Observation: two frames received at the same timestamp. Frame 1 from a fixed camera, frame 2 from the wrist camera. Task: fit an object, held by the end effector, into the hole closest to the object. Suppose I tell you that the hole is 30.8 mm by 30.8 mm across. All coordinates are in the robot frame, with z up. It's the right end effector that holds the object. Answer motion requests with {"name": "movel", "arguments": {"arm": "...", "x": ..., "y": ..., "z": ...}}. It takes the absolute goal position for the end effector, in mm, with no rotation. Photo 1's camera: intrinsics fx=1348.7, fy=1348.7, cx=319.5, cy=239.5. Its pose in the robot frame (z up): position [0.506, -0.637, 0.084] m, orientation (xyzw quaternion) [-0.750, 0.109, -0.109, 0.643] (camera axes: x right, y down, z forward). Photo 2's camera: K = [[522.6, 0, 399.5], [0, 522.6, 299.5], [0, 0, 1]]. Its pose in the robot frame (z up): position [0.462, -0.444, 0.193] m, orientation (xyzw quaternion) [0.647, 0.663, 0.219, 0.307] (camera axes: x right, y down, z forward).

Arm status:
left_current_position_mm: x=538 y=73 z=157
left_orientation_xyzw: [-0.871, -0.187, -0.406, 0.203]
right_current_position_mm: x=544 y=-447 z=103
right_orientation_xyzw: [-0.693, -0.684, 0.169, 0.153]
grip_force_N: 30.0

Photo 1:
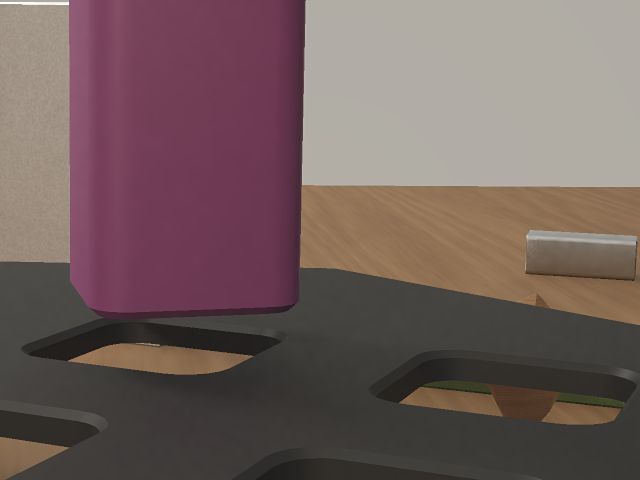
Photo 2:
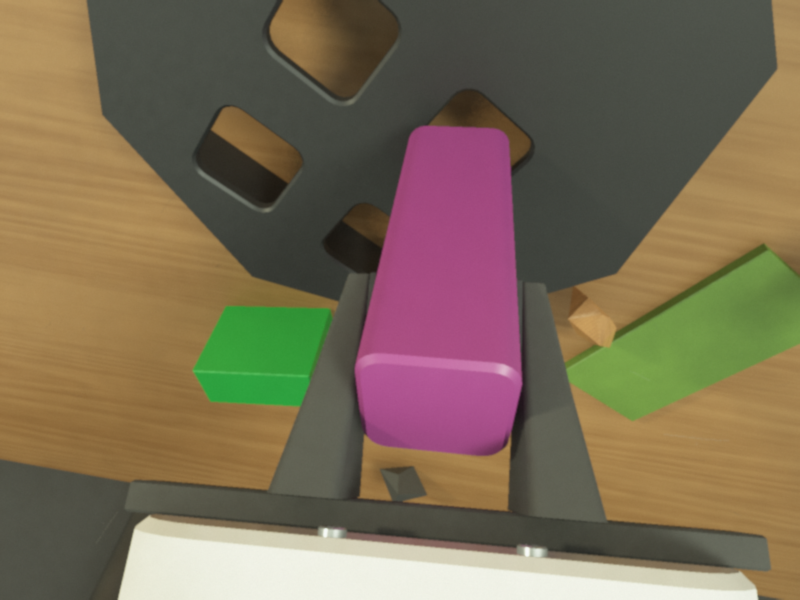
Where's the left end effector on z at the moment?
157

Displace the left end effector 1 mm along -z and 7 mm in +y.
{"name": "movel", "arguments": {"arm": "left", "x": 538, "y": 80, "z": 156}}
